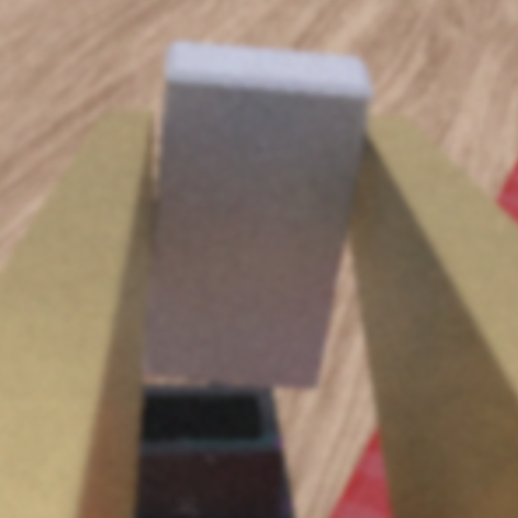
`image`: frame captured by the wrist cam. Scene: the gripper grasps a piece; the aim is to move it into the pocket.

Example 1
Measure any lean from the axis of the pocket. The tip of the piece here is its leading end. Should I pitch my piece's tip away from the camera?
No.
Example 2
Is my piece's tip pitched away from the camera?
Yes.
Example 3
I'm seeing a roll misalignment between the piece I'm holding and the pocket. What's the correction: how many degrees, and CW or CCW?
3.0° CCW
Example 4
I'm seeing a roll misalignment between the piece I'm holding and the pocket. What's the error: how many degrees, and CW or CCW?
3.0° CW
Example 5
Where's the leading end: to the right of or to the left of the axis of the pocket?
Right
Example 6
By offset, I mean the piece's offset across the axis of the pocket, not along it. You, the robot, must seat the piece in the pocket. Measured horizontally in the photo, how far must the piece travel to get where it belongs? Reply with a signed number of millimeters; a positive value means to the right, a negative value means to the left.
-6.5 mm
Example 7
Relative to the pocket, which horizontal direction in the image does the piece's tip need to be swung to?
Right
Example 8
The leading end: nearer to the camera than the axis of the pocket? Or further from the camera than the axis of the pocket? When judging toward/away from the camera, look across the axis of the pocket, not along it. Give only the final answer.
Nearer
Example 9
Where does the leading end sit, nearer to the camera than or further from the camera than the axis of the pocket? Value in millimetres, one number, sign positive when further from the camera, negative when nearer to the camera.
-2.2
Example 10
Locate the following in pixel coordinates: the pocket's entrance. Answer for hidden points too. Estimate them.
(175, 417)
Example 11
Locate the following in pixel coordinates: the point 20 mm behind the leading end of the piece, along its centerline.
(247, 226)
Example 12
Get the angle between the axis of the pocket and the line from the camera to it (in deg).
51.8
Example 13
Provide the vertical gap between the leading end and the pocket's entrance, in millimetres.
10.0
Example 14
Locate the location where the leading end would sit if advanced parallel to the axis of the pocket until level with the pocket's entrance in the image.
(226, 429)
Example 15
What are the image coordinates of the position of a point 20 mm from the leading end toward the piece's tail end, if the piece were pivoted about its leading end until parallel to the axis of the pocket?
(234, 219)
